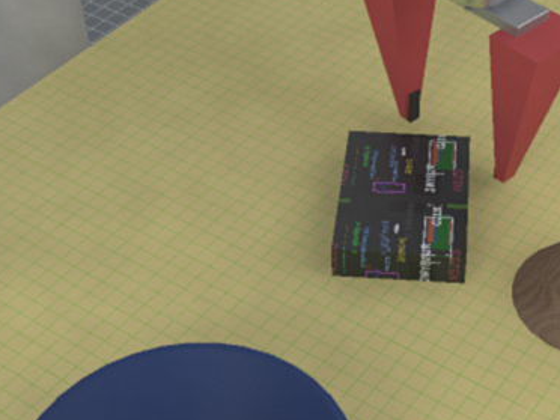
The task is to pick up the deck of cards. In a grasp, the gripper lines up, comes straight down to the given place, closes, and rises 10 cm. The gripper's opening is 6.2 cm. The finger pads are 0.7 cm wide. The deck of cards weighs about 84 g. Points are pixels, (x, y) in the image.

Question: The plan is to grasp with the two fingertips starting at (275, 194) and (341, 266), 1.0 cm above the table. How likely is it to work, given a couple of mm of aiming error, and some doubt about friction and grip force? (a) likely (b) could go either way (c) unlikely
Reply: c
